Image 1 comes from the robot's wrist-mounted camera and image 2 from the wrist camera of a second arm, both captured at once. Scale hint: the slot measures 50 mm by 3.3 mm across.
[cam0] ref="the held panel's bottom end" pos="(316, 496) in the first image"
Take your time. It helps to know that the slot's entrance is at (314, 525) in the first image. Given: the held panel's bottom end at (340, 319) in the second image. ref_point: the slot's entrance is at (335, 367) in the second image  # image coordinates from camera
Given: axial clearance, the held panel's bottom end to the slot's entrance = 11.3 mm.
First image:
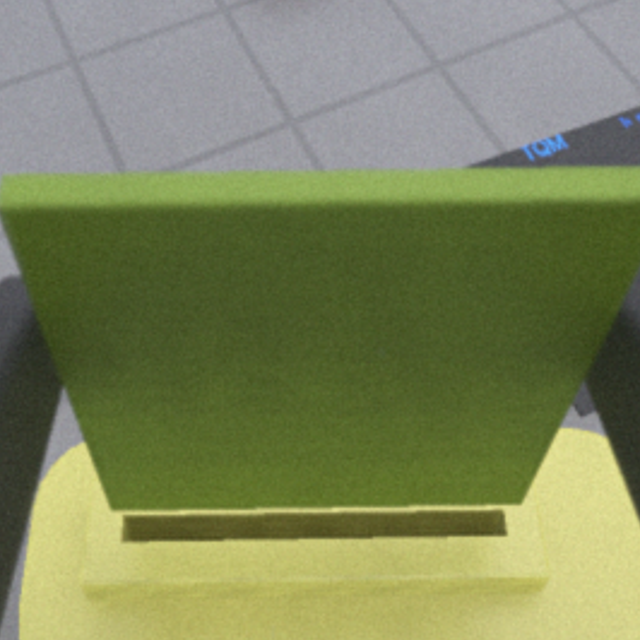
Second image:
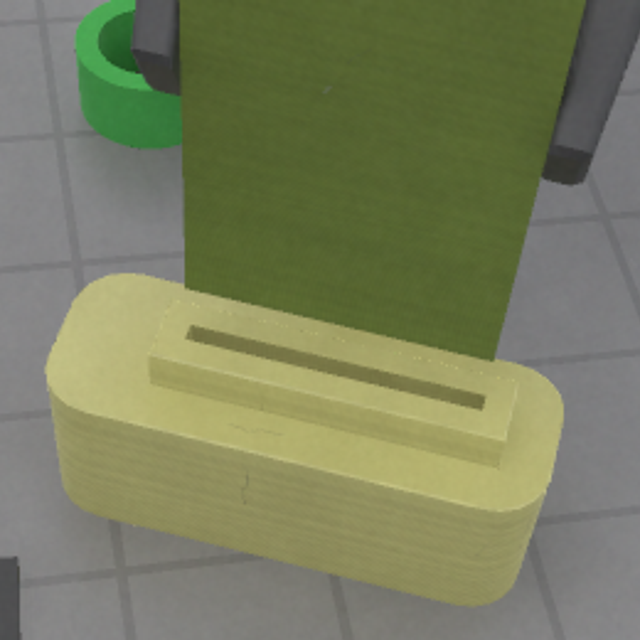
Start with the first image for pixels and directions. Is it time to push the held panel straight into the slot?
Yes. It's lined up and straight, so push it straight in.
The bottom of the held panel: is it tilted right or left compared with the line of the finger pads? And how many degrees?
0.0°
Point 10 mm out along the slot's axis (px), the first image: (316, 499)
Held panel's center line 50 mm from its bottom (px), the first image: (328, 300)
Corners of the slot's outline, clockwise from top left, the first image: (123, 515), (504, 509), (507, 536), (120, 542)
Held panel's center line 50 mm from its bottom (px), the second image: (371, 44)
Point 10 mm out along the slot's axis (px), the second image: (339, 324)
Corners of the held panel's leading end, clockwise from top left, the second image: (190, 276), (496, 349), (493, 363), (185, 289)
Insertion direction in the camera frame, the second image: [-0.07, 0.49, 0.87]
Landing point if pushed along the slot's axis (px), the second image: (335, 367)
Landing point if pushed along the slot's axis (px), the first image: (314, 525)
